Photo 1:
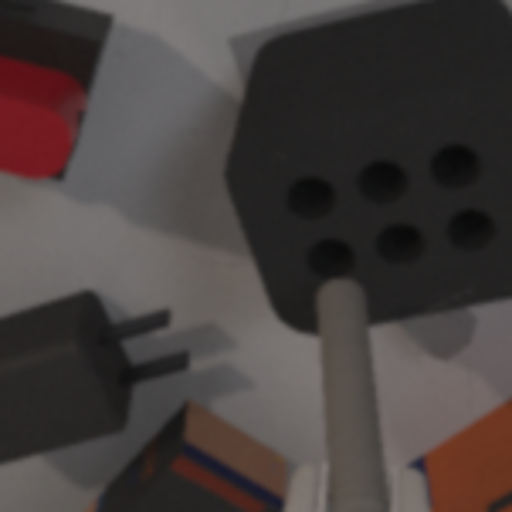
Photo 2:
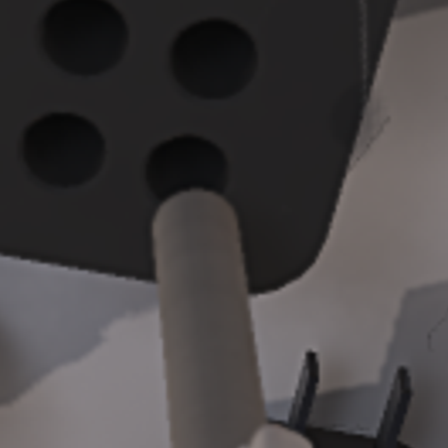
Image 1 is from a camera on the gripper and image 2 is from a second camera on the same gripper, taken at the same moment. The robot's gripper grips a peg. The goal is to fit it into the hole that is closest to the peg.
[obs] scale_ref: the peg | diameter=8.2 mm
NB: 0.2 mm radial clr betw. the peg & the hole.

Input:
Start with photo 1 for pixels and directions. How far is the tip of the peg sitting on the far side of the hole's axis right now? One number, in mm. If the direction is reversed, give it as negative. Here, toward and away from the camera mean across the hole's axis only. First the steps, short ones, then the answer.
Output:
Photo 1: tip at (340, 295), hole at (330, 261)
Photo 2: tip at (194, 223), hole at (187, 175)
Let g be the gap along the axis, d the offset away from photo 1's camera, and s the offset to the right in photo 1
s ≈ 2.0 mm
In photo 1 it looks 5.9 mm out along the axis: 0.5 g + 0.86 d - 0.01 s = 5.9
In photo 2 it looks 0.9 mm across the axis (right is positive): 0.9 d + 0.45 s = 0.9
Solving: g = 11.8 mm, d = 0.0 mm
So: 0.0
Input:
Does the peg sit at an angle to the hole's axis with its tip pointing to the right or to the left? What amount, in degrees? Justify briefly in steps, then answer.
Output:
Tip at (340, 295)
50 mm back along its center line: (359, 504)
If it were straight, that would be at (332, 490)
The difference has a component of 28.0 px to the right
At about 7.28 px/mm, that's 28.0 / 7.28 = 3.8 mm
Its tail end leans asin(3.8 / 50) = 4° that way, so its tip points to the left
So: Left, 4°
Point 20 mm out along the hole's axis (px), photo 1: (327, 321)
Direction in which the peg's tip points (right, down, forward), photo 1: [-0.01, -0.72, 0.69]
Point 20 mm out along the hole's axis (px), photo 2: (181, 287)
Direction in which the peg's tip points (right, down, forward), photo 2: [-0.02, -0.63, 0.77]
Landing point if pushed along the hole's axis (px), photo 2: (197, 161)
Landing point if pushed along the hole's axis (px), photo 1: (341, 261)
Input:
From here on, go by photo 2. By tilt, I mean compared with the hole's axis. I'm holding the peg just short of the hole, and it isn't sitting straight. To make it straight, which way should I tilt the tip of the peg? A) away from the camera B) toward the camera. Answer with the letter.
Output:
B
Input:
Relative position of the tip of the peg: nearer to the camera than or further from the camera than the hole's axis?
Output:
Nearer
